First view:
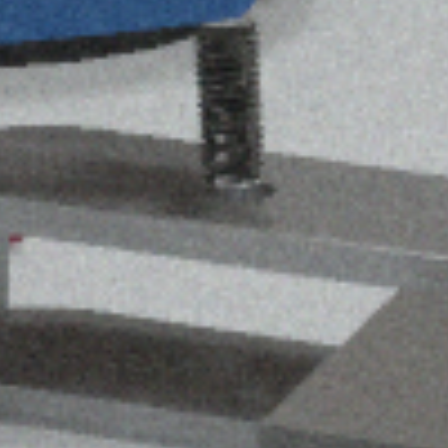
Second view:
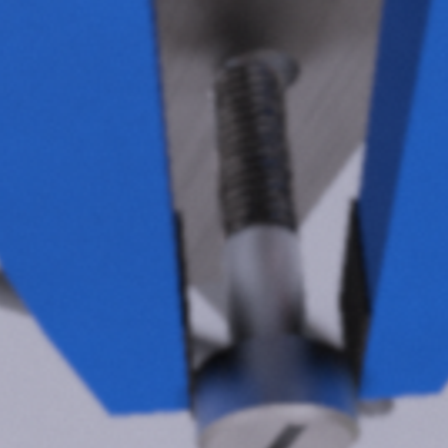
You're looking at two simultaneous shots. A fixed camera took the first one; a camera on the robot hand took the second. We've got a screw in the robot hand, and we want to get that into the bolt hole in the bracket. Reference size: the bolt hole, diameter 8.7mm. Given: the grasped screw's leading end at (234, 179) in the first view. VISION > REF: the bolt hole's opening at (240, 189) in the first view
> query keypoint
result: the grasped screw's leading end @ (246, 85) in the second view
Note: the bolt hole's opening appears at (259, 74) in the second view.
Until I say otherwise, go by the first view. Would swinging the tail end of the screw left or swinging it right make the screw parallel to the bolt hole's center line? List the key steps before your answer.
Leading end at (234, 179)
10 mm back along its center line: (229, 100)
If it were straight, that would be at (237, 100)
The difference has a component of 7.2 px left
At about 8.35 px/mm, that's 7.2 / 8.35 = 0.9 mm
Its tail end leans asin(0.9 / 10) = 5° that way, so its leading end points right
=> right

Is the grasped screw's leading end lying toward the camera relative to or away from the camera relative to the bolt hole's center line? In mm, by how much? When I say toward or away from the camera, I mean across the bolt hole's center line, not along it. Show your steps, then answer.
The first view: leading end at (234, 179), bolt hole at (240, 189)
The second view: leading end at (246, 85), bolt hole at (259, 74)
Let g be the gap along the axis, d the offset away from the first view's camera, and s the offset to the right in the first view
s ≈ -0.8 mm
In the first view it looks 1.1 mm out along the axis: 0.95 g + 0.3 d = 1.1
In the second view it looks -1.4 mm across the axis (right is positive): 1.0 d - 0.05 s = -1.4
Solving: g = 1.6 mm, d = -1.4 mm
=> toward, 1.4 mm

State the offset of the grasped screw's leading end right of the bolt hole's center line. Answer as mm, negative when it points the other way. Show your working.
Leading end at (234, 179), bolt hole at (240, 189)
Gap along the axis ≈ 1.6 mm
Pushed straight in, it lands at (233, 192)
Its miss has a component of 6.5 px left
Scale that way ≈ 8.29 px/mm
Offset = 6.5 / 8.29 = 0.8 mm
=> -0.8
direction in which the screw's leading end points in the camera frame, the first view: [0.04, 0.94, 0.33]
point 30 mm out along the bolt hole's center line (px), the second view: (282, 331)
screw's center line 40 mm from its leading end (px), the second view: (277, 427)
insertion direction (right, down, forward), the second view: [-0.05, -0.95, 0.32]
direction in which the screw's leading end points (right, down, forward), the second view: [-0.04, -0.92, 0.40]
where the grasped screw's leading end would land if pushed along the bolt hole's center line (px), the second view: (245, 71)
